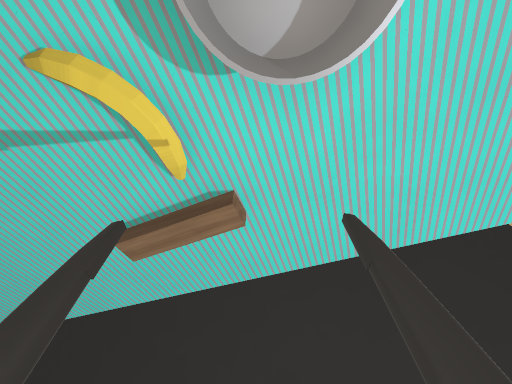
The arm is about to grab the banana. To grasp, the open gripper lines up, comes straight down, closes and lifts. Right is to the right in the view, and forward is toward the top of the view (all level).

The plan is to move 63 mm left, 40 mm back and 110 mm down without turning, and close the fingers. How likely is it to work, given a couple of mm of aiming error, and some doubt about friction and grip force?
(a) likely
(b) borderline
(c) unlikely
b

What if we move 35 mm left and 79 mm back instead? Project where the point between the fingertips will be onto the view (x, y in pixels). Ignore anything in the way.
(187, 311)

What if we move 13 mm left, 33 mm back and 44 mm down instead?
(222, 212)

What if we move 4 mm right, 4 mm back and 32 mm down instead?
(244, 188)

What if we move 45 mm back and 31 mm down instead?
(241, 238)

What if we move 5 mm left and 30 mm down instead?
(229, 184)

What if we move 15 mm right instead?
(267, 220)
